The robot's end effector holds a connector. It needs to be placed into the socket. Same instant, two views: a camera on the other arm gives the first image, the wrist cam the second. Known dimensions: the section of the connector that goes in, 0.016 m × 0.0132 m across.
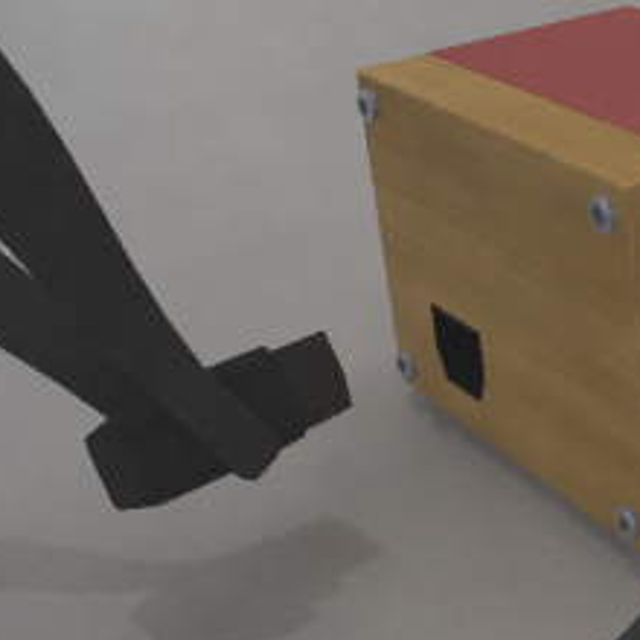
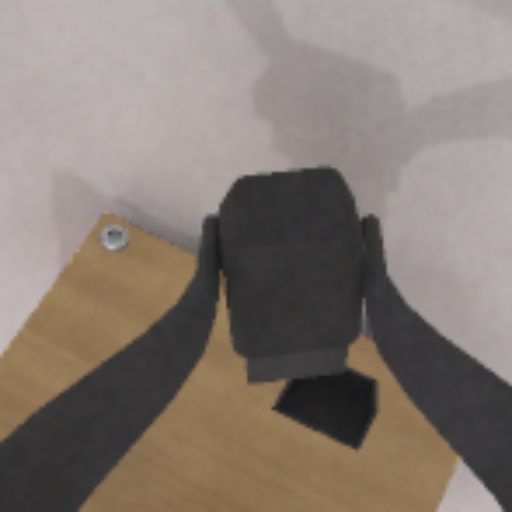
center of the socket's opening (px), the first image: [459, 354]
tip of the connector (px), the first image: [323, 378]
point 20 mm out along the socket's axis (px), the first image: [360, 390]
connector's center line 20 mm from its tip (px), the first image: [215, 423]
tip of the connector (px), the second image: [291, 344]
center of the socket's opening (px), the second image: [331, 398]
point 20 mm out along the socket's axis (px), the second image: [348, 350]
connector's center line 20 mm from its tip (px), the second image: [291, 276]
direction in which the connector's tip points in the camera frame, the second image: [0.00, 0.70, 0.72]
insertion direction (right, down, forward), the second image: [-0.12, 0.66, 0.75]
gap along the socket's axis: 29.5 mm
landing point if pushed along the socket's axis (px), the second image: [272, 417]
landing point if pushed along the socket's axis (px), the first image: [476, 324]
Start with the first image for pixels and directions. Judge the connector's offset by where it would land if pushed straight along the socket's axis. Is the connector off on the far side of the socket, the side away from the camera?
No
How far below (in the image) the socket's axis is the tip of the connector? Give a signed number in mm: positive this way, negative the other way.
-4.1
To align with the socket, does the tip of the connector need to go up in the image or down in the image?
down
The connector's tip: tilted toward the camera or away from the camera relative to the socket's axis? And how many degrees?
6.8 degrees away
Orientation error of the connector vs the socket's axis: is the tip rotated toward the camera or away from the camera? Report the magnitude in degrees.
6.8 degrees away
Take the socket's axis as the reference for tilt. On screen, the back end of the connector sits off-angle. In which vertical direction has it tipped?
Down
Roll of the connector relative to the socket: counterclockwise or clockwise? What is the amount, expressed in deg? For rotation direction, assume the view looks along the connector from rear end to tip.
33.7 degrees counterclockwise
